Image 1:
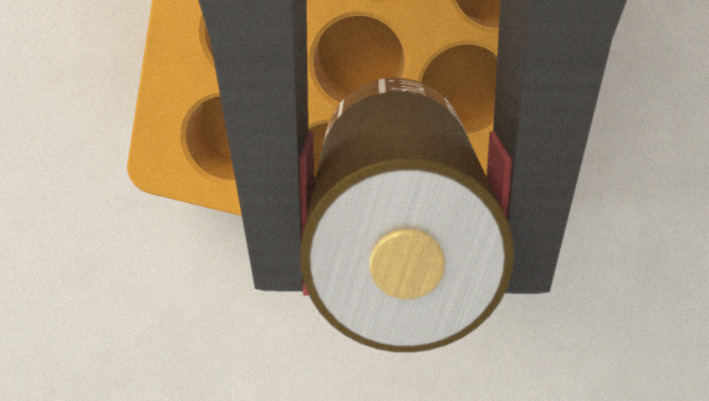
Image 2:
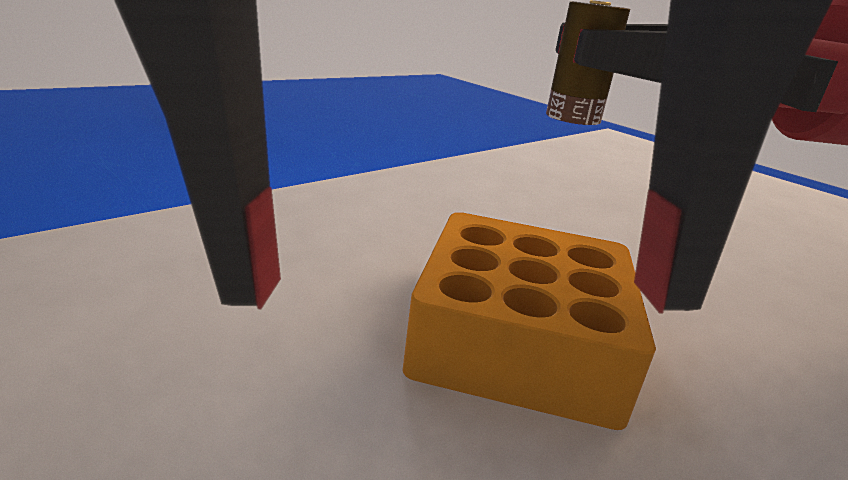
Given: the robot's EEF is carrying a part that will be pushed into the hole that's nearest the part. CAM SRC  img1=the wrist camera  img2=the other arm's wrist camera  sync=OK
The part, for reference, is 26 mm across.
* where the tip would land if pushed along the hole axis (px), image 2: (535, 276)
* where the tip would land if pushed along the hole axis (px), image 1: (385, 64)
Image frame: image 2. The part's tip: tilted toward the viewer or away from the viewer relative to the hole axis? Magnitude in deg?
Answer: 0 deg
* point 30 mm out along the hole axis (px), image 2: (544, 221)
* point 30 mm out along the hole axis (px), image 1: (357, 82)
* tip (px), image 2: (573, 118)
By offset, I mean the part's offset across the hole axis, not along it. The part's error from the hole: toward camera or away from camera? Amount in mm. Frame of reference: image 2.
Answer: Toward camera, 7.6 mm.
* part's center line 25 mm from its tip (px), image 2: (585, 63)
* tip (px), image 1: (394, 146)
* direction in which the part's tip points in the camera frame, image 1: [0.02, -0.35, 0.94]
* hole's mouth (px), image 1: (358, 63)
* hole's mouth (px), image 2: (533, 269)
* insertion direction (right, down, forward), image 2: [-0.11, 0.89, 0.44]
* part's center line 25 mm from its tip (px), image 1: (399, 192)
